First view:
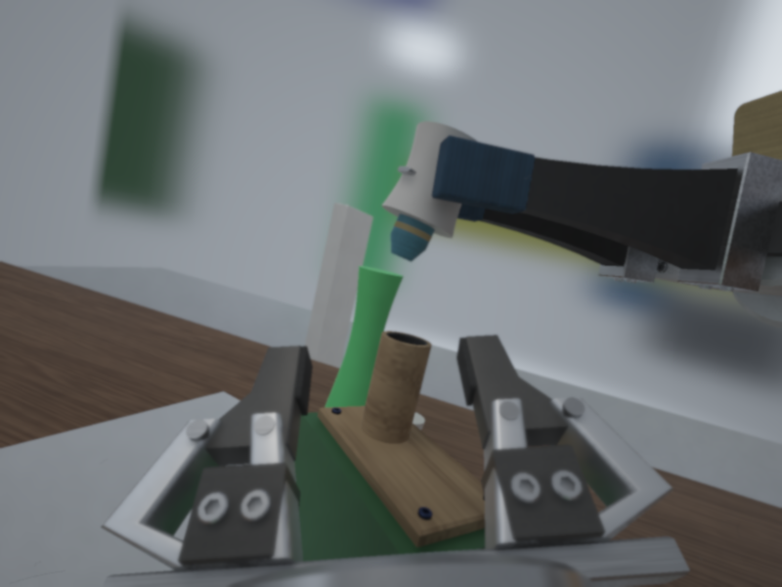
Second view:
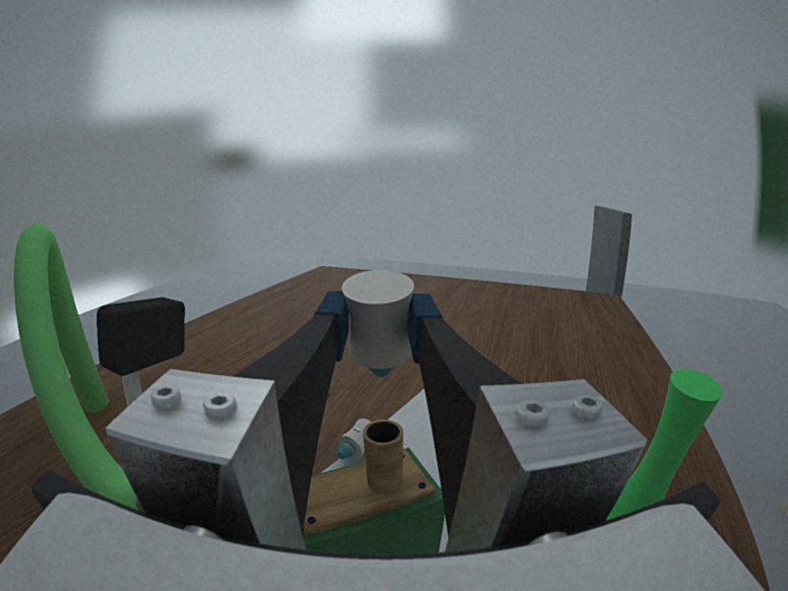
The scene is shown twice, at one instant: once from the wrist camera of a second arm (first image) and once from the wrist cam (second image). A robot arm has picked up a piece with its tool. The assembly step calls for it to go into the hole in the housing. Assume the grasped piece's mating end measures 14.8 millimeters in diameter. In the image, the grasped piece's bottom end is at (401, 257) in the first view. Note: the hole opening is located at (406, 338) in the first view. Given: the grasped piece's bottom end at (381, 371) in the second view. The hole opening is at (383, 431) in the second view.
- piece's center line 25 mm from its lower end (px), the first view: (428, 196)
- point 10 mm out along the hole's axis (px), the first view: (412, 314)
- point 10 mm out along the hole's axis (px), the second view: (382, 416)
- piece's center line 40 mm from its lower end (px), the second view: (378, 298)
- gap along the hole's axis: 30 mm
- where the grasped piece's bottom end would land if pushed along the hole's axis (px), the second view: (383, 420)
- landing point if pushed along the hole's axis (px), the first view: (383, 334)
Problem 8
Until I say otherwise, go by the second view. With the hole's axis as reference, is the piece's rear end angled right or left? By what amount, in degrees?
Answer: left, 1°
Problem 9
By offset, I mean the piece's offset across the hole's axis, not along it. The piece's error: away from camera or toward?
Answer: Away from the camera.
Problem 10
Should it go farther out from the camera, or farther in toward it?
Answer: Farther in toward the camera, 9 mm.
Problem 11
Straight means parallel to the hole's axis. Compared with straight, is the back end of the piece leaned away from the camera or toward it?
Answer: Toward the camera
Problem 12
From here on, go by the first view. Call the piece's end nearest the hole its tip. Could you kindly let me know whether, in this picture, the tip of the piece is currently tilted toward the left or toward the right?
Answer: The tip is tilted toward the left.
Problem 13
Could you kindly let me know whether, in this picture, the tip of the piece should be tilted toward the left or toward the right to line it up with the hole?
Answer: The tip should be tilted toward the right.
